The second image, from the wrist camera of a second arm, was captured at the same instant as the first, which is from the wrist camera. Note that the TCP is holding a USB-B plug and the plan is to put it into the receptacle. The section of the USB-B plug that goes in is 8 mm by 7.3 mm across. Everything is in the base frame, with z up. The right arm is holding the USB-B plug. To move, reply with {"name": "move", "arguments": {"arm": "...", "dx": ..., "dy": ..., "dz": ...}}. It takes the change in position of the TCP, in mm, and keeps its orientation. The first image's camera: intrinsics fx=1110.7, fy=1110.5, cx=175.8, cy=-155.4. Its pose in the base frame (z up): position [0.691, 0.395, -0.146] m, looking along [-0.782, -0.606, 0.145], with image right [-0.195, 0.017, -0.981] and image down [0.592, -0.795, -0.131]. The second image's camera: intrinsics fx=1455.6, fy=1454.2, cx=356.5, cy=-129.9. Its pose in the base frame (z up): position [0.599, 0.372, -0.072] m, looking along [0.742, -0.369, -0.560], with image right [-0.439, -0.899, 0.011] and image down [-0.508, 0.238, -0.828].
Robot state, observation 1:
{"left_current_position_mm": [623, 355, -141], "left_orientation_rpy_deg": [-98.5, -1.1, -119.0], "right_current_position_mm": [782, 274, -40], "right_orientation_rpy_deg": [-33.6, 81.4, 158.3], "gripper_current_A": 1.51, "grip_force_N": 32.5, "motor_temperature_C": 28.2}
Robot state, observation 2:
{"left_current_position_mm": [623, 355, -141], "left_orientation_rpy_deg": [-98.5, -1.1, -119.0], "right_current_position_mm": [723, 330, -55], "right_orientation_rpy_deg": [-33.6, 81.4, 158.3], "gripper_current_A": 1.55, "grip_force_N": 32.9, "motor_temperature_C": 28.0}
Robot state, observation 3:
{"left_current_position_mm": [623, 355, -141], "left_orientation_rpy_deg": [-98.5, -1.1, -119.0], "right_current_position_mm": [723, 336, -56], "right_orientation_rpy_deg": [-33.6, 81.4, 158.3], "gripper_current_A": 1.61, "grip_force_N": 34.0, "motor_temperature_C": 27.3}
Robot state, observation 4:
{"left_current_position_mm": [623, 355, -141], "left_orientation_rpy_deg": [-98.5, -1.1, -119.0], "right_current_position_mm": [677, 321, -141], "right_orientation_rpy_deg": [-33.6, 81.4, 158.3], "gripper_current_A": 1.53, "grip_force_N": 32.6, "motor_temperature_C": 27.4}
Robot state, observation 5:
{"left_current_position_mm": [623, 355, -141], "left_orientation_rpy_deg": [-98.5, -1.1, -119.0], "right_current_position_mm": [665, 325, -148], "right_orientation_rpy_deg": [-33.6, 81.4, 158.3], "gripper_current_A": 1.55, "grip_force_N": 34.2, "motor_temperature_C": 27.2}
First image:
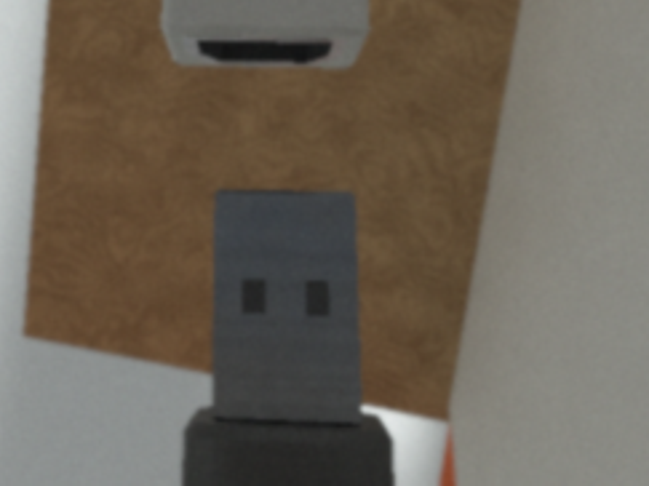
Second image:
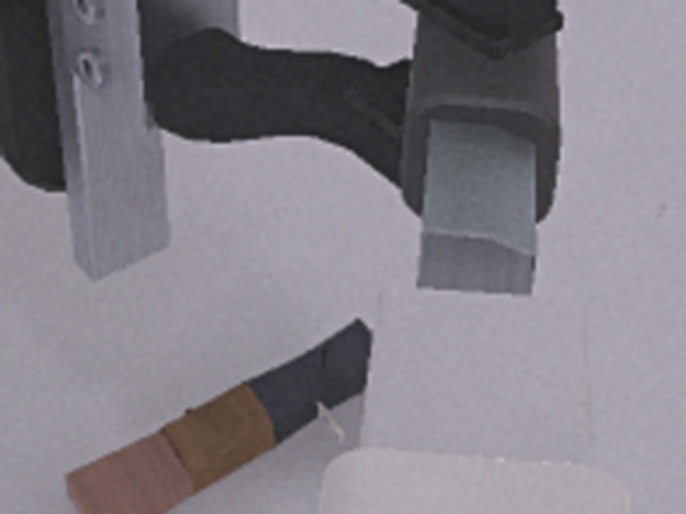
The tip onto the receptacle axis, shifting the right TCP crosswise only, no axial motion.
{"name": "move", "arguments": {"arm": "right", "dx": 0, "dy": 0, "dz": 1}}

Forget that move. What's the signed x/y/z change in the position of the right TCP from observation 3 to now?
[-58, -11, -92]

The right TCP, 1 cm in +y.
{"name": "move", "arguments": {"arm": "right", "dx": 0, "dy": 10, "dz": 0}}
